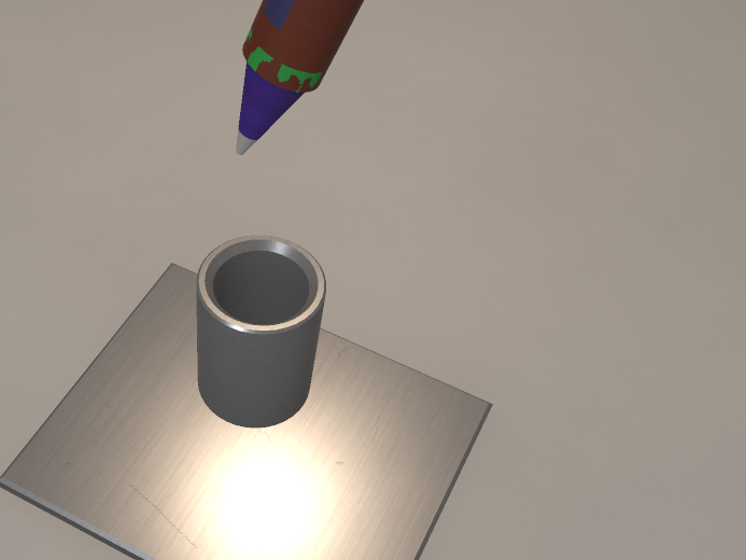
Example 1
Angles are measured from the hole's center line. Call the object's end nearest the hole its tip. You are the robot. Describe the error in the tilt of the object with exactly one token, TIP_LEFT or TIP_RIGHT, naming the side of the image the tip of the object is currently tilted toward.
TIP_LEFT
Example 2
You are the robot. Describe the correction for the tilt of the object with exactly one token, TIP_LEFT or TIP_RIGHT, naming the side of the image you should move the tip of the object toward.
TIP_RIGHT
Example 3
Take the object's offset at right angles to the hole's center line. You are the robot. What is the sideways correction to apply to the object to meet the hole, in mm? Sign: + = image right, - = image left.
+4.3 mm
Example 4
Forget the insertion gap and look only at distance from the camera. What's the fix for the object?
Move it toward the camera.
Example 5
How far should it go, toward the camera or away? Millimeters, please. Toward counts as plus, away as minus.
+0.7 mm
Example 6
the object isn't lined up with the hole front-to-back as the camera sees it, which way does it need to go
forward, toward the camera
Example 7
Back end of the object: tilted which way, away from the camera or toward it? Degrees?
Away from the camera, 6°
